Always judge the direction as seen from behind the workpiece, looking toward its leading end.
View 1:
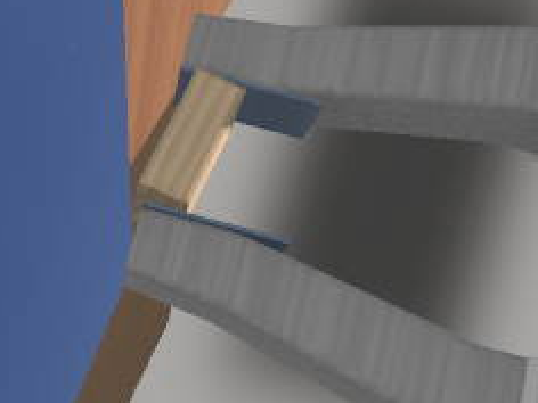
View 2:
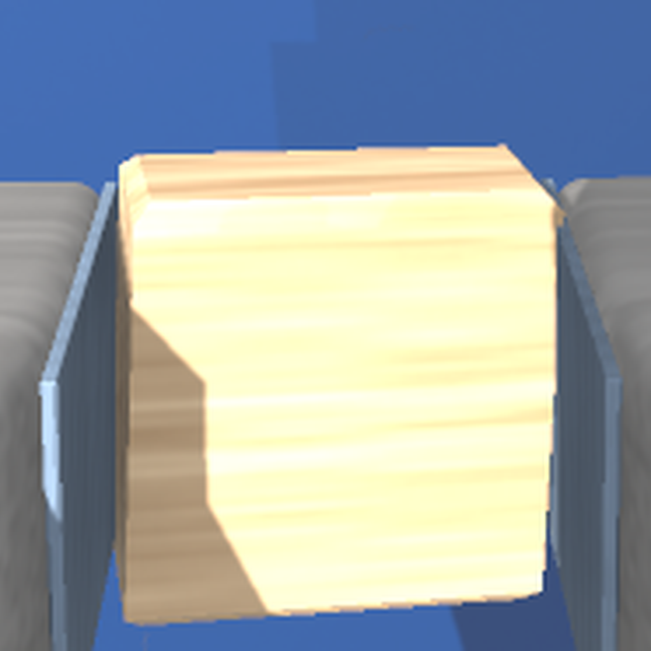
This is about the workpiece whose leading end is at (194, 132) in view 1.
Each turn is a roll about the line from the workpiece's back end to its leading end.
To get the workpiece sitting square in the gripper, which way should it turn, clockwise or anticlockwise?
clockwise

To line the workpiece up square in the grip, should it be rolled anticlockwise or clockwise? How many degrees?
clockwise, 11 deg

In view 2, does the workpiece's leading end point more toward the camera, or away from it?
away
